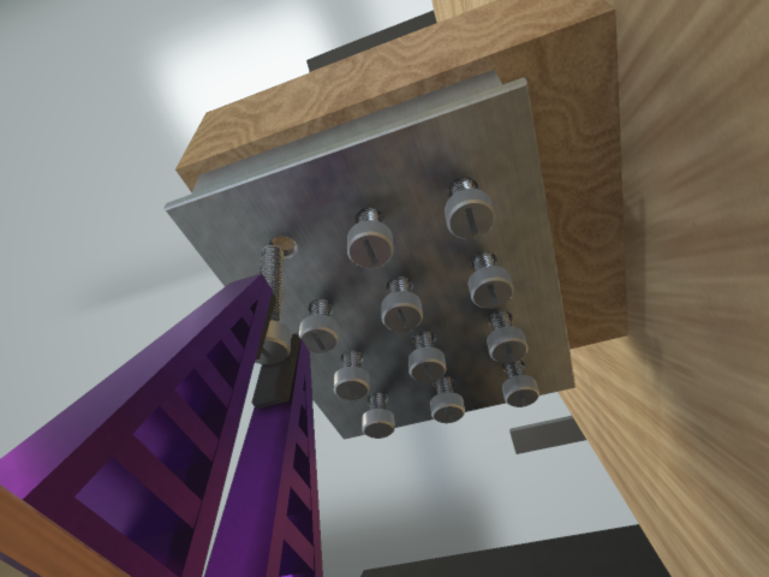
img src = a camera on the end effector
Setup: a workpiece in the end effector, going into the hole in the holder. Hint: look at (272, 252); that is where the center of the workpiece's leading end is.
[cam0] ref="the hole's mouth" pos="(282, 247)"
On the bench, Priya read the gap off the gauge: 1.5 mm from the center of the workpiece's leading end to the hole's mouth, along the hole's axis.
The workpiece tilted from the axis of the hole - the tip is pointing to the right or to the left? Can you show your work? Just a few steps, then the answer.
Tip at (272, 252)
20 mm back along its center line: (267, 324)
If it were straight, that would be at (259, 315)
The difference has a component of 9.0 px to the right
At about 5.18 px/mm, that's 9.0 / 5.18 = 1.7 mm
Its tail end leans asin(1.7 / 20) = 5° that way, so its tip points to the left
Final answer: left

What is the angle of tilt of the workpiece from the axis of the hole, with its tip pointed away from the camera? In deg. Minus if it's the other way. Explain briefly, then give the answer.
If it were straight, the workpiece would be seen about 40° from end-on
It's seen about 47° from end-on
Its tail end leans 47 - 40 = 7° further from the camera, so its tip points nearer to the camera
Final answer: -7

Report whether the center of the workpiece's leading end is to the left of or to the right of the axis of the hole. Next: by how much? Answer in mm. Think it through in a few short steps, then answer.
Tip at (272, 252), hole at (282, 247)
Gap along the axis ≈ 1.5 mm
Pushed straight in, it lands at (273, 247)
Its miss has a component of 8.9 px to the left
Scale that way ≈ 4.51 px/mm
Offset = 8.9 / 4.51 = 2.0 mm
Final answer: left, 2.0 mm

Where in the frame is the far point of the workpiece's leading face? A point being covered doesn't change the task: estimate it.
(271, 259)

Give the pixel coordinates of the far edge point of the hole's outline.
(281, 256)

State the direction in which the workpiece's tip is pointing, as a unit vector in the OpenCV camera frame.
[-0.09, -0.77, 0.64]

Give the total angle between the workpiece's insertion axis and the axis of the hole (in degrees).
8°
